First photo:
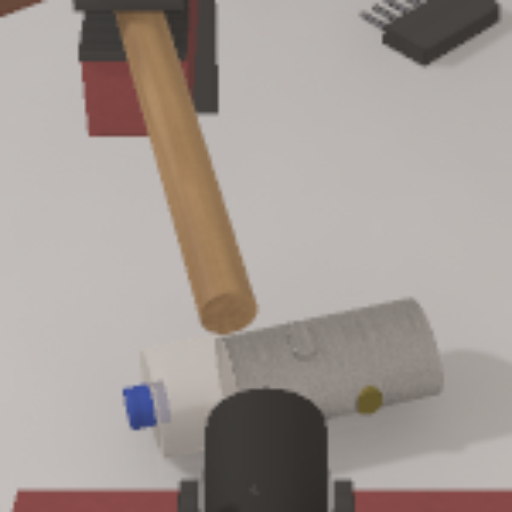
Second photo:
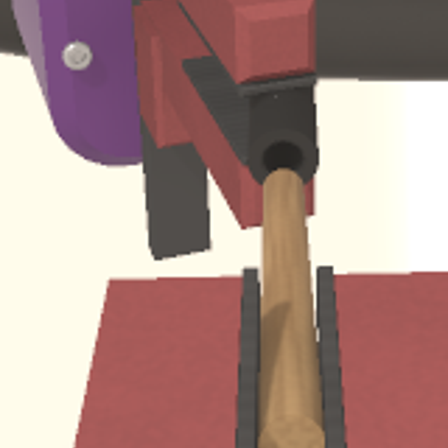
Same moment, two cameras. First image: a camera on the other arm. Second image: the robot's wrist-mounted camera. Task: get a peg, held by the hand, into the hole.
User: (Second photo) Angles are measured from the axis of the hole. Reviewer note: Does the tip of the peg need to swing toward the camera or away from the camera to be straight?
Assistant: The tip needs to swing 13° toward the camera.

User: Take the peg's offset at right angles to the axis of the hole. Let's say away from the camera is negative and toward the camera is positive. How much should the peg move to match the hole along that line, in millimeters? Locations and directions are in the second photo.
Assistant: -2.8 mm

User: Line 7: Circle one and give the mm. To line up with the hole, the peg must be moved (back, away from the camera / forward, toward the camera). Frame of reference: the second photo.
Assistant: Back, away from the camera, 2.8 mm

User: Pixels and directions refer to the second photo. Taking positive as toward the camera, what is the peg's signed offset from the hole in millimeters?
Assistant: +2.8 mm
